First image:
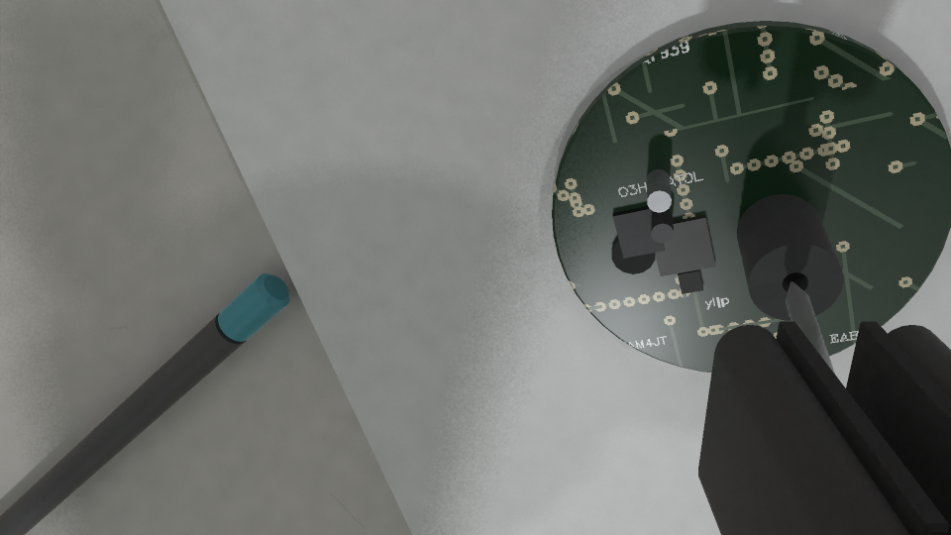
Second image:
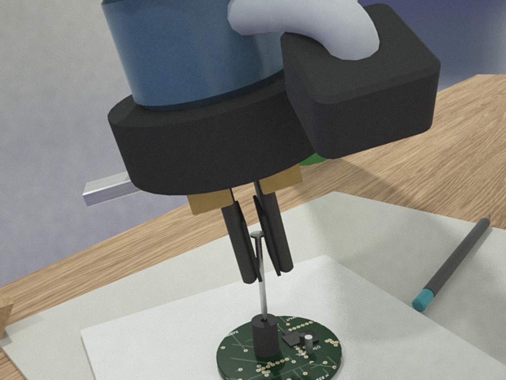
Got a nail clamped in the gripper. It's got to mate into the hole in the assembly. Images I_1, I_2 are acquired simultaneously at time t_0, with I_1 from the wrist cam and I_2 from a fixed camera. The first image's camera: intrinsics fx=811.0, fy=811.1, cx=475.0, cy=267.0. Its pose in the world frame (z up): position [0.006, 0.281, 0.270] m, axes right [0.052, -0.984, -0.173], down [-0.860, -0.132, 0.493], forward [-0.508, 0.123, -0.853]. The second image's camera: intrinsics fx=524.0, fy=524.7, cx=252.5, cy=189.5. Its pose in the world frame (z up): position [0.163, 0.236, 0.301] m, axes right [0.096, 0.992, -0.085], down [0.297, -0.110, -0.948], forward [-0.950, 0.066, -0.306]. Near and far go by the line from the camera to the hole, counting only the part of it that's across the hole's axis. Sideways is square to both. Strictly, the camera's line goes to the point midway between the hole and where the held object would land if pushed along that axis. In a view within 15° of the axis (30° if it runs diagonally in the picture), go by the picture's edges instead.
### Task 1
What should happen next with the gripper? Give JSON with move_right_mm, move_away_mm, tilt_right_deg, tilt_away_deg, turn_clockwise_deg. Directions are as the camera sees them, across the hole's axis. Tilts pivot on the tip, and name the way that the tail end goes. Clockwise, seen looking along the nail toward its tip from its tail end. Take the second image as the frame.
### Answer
{"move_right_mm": -0.5, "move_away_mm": 0.1, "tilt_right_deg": 0, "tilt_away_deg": 0, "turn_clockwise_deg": 0}
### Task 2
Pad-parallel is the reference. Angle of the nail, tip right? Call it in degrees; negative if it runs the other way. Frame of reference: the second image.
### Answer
-10
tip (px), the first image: (791, 282)
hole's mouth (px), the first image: (795, 283)
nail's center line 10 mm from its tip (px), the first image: (804, 322)
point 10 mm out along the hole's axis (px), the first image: (808, 323)
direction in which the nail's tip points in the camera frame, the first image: [0.17, -0.49, 0.85]
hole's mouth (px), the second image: (264, 320)
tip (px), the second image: (265, 319)
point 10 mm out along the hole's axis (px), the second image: (262, 301)
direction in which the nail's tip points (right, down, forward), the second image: [0.08, 0.95, 0.31]
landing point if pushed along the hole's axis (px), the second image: (265, 320)
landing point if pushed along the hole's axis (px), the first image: (791, 282)
